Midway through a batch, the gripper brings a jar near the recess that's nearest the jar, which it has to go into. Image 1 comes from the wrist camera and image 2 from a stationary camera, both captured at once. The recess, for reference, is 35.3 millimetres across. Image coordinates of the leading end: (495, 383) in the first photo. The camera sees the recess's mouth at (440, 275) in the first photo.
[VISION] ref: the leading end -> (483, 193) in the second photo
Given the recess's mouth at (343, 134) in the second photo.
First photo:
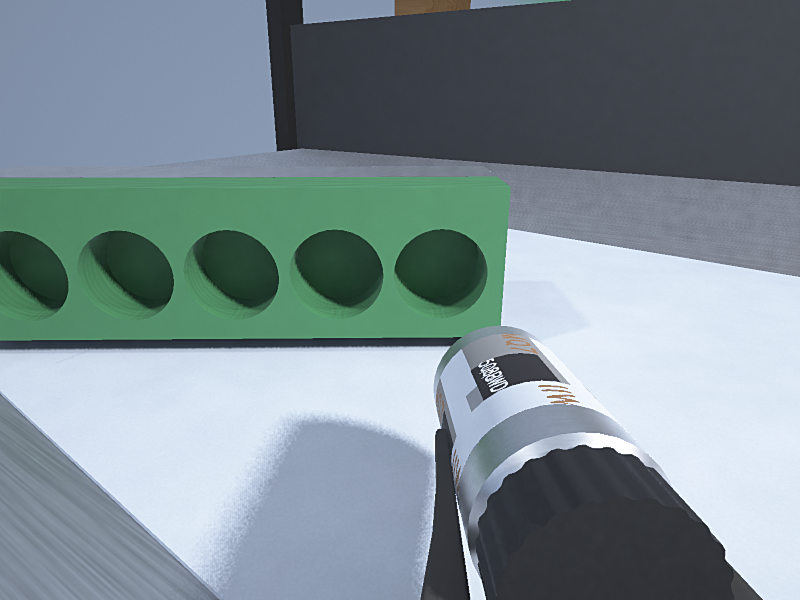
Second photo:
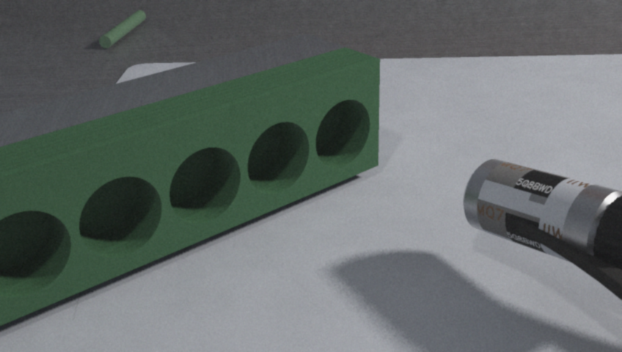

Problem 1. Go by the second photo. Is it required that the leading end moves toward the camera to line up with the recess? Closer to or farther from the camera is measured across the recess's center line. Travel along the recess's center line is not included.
yes
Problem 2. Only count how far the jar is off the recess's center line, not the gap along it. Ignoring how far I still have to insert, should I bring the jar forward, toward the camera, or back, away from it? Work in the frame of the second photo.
I should bring it forward.
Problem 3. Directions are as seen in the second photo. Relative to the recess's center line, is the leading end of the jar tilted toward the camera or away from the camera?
away
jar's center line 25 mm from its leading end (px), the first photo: (520, 431)
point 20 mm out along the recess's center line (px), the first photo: (446, 293)
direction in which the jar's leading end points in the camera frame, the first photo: [-0.02, -0.22, 0.97]
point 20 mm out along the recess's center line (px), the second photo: (371, 147)
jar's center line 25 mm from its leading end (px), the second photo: (535, 208)
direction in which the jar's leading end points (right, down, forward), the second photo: [-0.62, -0.23, 0.75]
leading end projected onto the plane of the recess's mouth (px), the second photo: (351, 132)
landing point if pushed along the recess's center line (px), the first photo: (455, 276)
